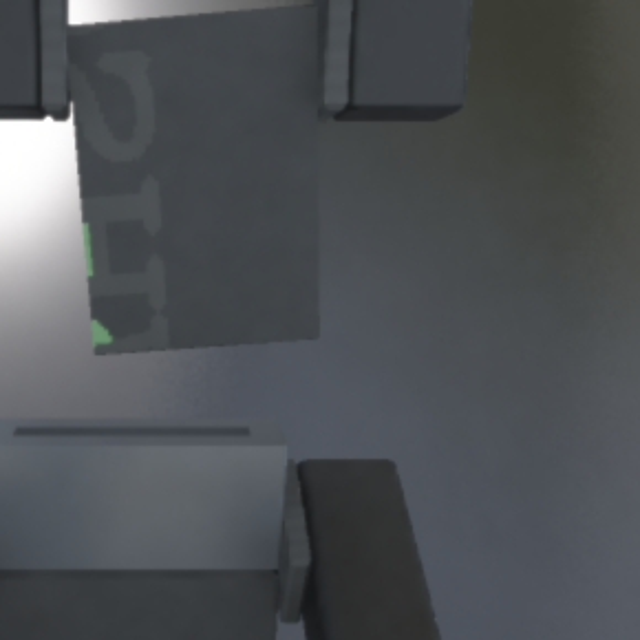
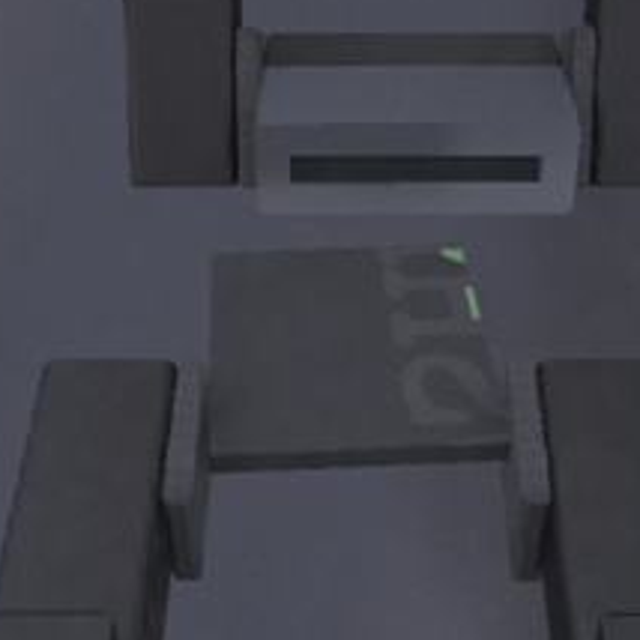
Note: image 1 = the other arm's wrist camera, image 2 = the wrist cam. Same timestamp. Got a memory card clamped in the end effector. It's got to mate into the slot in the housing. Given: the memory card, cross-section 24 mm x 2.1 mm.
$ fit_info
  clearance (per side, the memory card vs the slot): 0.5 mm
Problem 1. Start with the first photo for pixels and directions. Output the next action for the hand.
Tilt the memory card's tail end 4 degrees right, pivoting on its leading end. Shift the memory card 7.7 mm left and 5.6 mm toward the camera. Then push it straight in.
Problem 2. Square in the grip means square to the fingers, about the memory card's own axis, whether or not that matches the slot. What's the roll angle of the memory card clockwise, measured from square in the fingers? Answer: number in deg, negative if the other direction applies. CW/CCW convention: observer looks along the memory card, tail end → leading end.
0
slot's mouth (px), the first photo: (132, 431)
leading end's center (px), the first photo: (206, 345)
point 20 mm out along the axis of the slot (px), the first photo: (132, 236)
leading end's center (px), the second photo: (335, 256)
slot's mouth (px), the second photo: (416, 169)
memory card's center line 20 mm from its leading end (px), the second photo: (350, 372)
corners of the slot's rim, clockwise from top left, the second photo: (290, 155), (543, 155), (541, 183), (290, 183)
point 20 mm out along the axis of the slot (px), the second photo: (423, 273)
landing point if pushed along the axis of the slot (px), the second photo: (336, 217)
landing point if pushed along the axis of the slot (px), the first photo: (204, 417)
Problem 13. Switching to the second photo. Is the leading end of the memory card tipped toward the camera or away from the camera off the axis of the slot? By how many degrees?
0 degrees
